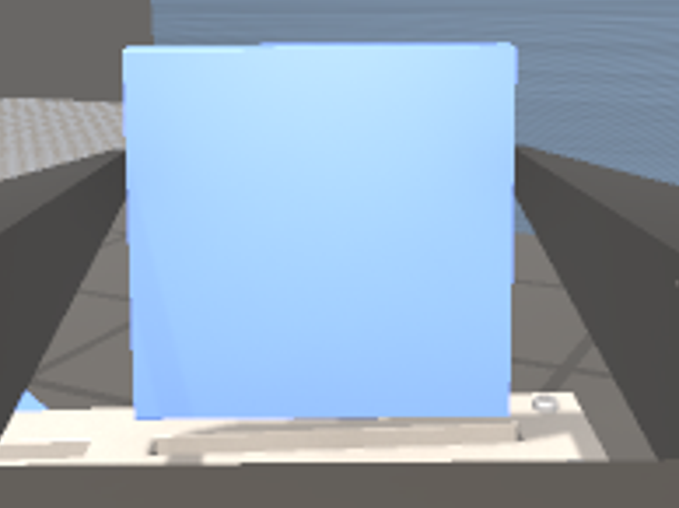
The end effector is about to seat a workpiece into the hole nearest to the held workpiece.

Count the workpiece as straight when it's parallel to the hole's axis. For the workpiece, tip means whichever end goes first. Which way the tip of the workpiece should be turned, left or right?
It should be turned to the right.
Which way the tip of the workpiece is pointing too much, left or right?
It points too much to the left.
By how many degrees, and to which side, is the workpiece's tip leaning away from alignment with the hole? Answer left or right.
2 degrees, left
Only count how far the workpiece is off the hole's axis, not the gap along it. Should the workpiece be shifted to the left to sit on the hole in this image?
No
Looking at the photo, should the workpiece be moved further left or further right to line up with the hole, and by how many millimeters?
Further right, 2 mm
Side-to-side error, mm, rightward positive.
-2 mm
